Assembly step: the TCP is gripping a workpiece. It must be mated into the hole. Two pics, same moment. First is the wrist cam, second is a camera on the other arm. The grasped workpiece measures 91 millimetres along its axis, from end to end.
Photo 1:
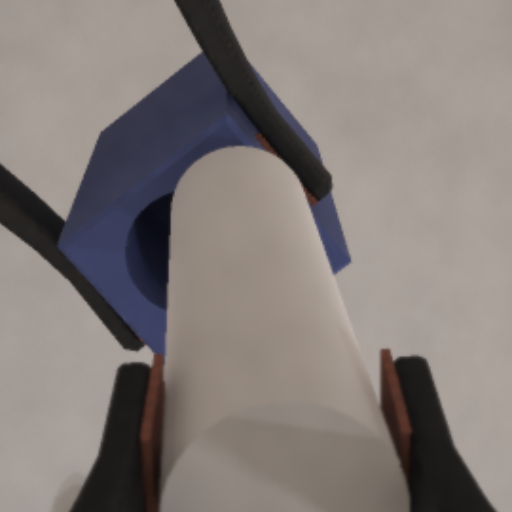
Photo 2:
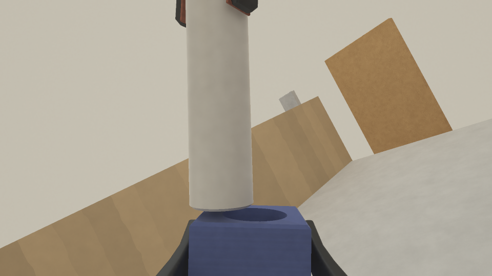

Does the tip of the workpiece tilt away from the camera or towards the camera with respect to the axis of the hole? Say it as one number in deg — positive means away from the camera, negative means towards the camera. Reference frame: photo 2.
0.0
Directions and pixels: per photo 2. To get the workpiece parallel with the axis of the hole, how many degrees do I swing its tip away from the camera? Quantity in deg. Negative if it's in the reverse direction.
0.0
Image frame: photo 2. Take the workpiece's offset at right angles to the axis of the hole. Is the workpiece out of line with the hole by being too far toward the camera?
Yes
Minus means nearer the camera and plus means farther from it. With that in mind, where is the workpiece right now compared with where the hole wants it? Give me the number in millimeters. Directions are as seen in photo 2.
-1.3 mm
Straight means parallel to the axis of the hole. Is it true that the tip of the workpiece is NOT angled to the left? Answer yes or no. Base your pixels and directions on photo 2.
yes
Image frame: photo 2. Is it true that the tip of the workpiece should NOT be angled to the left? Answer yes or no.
no
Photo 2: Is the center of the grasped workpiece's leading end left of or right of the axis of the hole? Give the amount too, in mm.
12.2 mm left
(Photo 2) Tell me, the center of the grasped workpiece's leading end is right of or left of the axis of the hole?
Left
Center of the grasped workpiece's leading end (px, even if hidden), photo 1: [238, 209]
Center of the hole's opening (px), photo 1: [192, 253]
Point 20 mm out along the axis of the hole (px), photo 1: [189, 301]
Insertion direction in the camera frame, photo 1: [-0.02, -0.24, 0.97]
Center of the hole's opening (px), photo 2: [254, 213]
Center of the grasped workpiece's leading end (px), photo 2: [221, 205]
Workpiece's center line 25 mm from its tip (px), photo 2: [220, 138]
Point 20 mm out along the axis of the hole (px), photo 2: [255, 160]
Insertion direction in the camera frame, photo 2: [-0.02, 1.00, -0.05]
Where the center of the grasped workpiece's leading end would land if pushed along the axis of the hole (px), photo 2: [221, 214]
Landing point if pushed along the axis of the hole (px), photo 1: [238, 203]
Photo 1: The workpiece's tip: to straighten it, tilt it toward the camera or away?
Toward, by 1.8°.
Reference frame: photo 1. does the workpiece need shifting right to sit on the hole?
no
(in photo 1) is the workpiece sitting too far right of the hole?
yes
